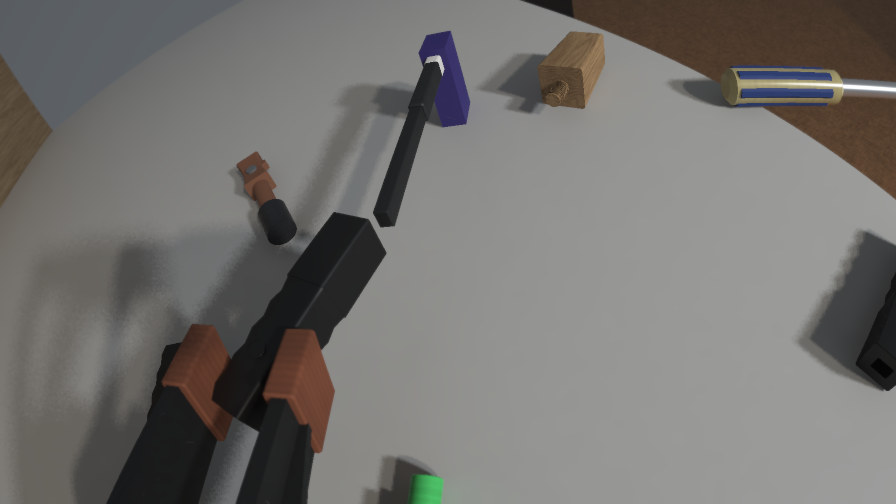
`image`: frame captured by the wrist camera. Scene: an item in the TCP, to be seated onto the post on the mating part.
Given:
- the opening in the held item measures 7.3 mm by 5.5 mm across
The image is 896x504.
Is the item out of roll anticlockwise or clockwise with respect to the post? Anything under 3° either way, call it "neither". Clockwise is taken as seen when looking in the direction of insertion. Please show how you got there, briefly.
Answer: Across its leading end, its midline runs from [342, 228] to [379, 237]
Matched to the post, that would run from [343, 228] to [378, 236]
So it's rolled about 1° clockwise
Final answer: neither
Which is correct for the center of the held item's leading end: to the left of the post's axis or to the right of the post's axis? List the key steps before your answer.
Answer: Leading end at [360, 232], post at [383, 220]
Gap along the axis ≈ 3.2 mm
Pushed straight on, it lands at [363, 224]
Its miss has a component of 18.1 px to the left
Scale that way ≈ 3.32 px/mm
Offset = 18.1 / 3.32 = 5.5 mm
Final answer: left
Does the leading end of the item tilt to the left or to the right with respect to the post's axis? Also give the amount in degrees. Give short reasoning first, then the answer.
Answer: Leading end at [360, 232]
50 mm back along its center line: [265, 374]
If it were straight, that would be at [311, 388]
The difference has a component of 51.1 px to the left
At about 3.95 px/mm, that's 51.1 / 3.95 = 12.9 mm
Its back end leans asin(12.9 / 50) = 15° that way, so its leading end points to the right
Final answer: 15° right
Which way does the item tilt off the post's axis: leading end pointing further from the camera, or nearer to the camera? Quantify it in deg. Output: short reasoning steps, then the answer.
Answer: If it were straight, the item would be seen about 52° from end-on
It's seen about 64° from end-on
Its back end leans 64 - 52 = 12° further from the camera, so its leading end points nearer to the camera
Final answer: 12° nearer
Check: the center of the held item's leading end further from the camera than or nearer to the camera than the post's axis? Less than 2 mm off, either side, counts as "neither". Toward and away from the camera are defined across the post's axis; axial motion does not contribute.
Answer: further
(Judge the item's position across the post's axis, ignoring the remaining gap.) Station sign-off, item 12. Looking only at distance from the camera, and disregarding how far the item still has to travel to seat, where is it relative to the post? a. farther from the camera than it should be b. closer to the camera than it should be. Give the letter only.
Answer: a
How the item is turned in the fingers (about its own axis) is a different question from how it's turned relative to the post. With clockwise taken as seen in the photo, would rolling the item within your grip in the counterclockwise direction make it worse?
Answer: Yes
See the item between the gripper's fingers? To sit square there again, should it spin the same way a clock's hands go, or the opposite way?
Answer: It should spin the same way as a clock's hands, by 13°.
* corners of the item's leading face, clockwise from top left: [332, 210], [369, 218], [388, 254], [352, 245]
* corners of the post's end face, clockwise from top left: [373, 213], [386, 212], [393, 226], [380, 227]
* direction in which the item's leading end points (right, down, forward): [0.43, -0.75, 0.50]
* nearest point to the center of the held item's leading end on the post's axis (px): [381, 228]
